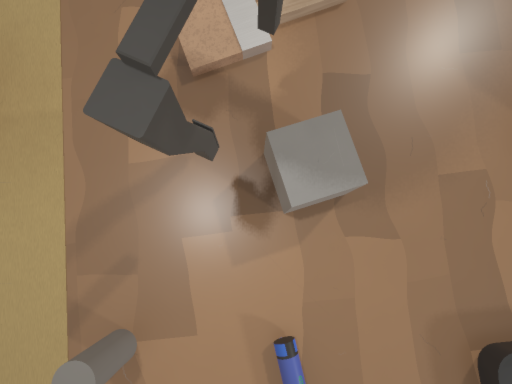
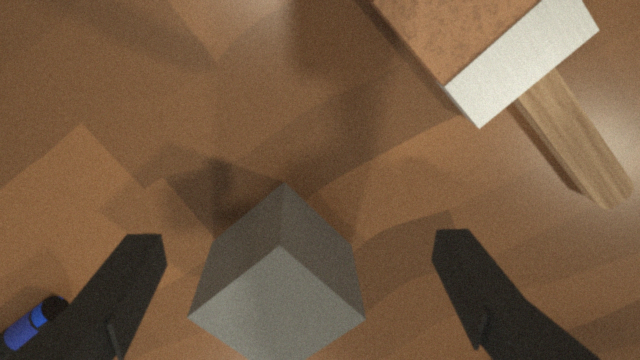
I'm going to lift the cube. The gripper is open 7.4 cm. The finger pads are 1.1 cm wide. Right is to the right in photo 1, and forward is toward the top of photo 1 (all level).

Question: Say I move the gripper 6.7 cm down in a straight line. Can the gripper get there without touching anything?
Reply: Yes
